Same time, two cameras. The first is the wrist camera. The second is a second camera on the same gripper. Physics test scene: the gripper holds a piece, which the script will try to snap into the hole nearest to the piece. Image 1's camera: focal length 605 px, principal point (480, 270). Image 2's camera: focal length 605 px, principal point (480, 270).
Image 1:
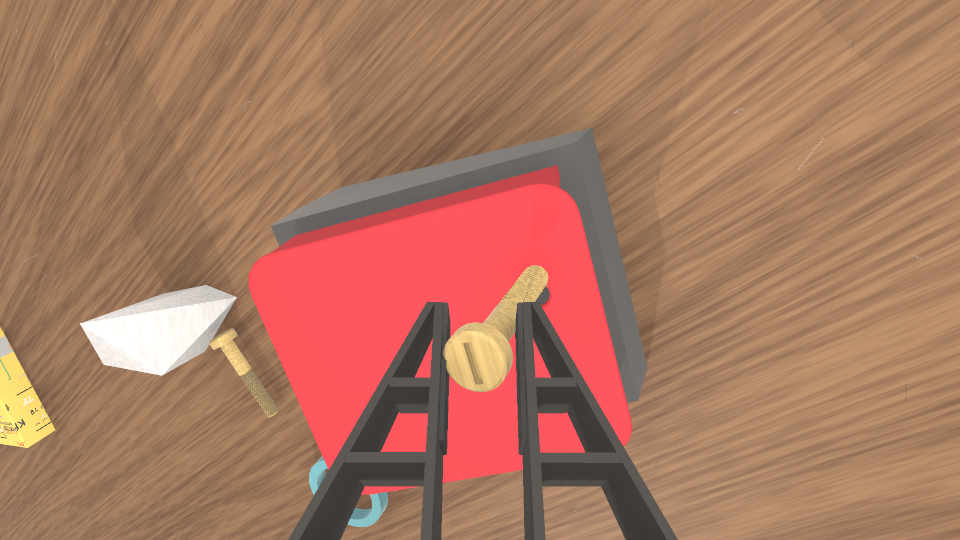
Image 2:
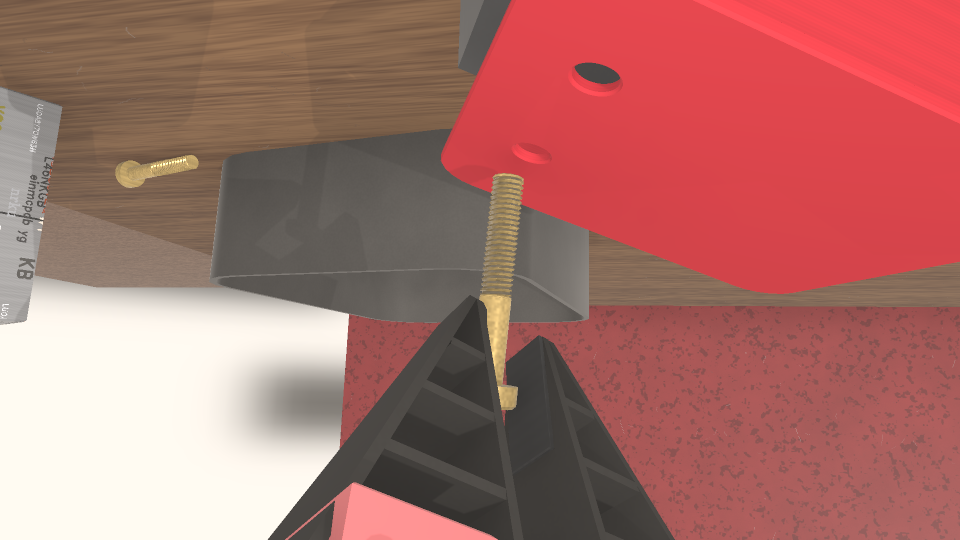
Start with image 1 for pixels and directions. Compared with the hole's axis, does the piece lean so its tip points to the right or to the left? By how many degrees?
Right, 12°

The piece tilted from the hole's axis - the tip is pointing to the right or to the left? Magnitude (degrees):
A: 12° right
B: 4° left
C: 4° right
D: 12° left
A

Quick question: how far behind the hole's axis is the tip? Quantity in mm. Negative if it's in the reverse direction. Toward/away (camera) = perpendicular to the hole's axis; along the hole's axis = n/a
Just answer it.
-6.1

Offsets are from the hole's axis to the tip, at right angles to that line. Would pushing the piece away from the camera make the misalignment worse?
No

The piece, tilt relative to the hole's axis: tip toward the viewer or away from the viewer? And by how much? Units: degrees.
Toward, 1°
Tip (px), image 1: (536, 276)
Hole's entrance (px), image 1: (535, 295)
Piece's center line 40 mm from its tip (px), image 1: (477, 358)
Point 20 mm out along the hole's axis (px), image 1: (532, 333)
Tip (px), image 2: (508, 177)
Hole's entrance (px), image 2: (531, 153)
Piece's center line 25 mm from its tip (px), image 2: (494, 310)
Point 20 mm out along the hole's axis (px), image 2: (499, 256)
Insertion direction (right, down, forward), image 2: [0.29, -0.93, 0.23]
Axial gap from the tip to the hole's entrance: 3.5 mm
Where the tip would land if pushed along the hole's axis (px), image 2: (513, 161)
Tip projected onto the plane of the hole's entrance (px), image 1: (536, 271)

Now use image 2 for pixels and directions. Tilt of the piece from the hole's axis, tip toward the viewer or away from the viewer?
Toward
